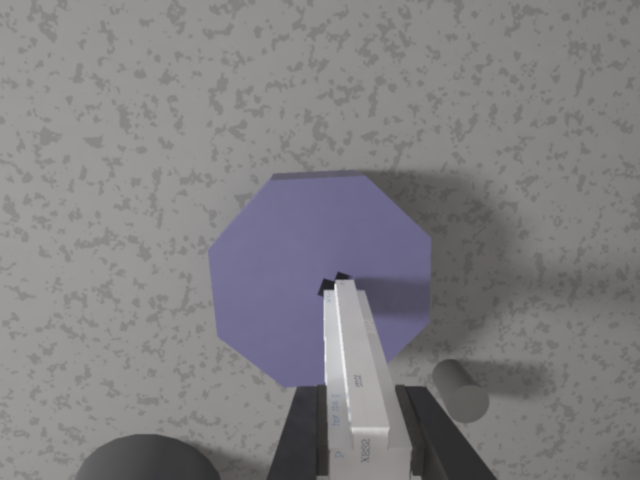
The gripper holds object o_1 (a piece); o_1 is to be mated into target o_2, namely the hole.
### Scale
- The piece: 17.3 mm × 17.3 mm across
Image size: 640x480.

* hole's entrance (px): (339, 292)
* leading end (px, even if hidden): (344, 298)
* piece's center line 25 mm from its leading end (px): (347, 322)
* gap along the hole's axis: 4.5 mm
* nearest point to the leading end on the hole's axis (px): (340, 296)
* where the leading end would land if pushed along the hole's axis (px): (342, 295)
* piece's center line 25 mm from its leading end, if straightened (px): (351, 323)
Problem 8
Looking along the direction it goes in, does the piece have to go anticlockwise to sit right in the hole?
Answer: No
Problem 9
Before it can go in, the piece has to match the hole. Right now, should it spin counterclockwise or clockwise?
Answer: clockwise
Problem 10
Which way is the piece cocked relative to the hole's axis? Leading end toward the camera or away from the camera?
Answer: away
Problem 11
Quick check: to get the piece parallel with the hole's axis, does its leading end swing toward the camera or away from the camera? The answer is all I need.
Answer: toward
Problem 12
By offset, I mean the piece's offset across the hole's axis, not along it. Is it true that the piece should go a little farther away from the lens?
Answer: No
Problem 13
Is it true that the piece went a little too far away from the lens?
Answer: Yes
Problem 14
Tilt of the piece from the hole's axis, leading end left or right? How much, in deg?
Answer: right, 3°
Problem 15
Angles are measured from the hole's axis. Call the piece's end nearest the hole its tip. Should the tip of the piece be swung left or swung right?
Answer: It should be swung left.
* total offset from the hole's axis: 2.0 mm
